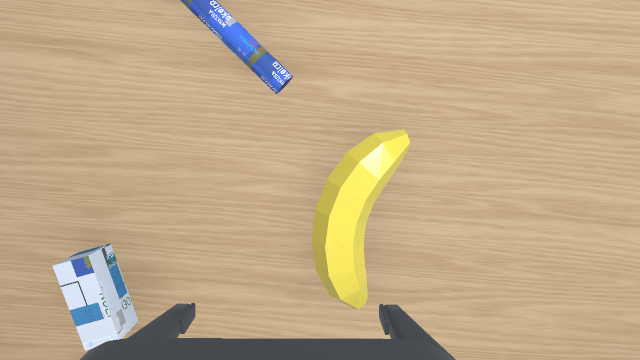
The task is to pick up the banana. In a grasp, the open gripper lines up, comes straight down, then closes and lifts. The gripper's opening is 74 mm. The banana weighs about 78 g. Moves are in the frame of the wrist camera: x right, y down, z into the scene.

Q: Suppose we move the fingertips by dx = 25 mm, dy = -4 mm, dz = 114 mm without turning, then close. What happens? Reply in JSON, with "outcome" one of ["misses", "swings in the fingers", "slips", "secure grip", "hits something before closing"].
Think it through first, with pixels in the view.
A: Open fingertips: (283, 250) and (391, 250)
Their height above the table: 10 mm
Way in: clear.
The fingers overlap it by 20 mm from their tips.
Width at the pads: 34 mm
Once gripped, the pads press on it about 5° from head-on.
Weight: about 78 g
Center of mass: (351, 217), 26 mm horizontally from the middle of where it's gripped
The pads can hold that.
Answer: {"outcome": "secure grip"}

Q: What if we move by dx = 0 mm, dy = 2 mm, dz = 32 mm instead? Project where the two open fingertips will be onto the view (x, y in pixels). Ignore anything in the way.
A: (216, 292) and (369, 293)

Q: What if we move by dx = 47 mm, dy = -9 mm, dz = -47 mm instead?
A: (310, 330) and (567, 331)

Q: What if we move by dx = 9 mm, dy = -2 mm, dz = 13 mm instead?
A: (226, 296) and (395, 297)

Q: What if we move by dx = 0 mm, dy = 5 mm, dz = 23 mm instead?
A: (211, 304) and (371, 304)

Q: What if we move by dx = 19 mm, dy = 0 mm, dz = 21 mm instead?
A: (251, 294) and (412, 295)

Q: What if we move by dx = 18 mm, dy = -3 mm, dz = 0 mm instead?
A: (240, 301) and (423, 302)

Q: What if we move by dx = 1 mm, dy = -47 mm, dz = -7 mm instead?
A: (193, 192) and (385, 193)
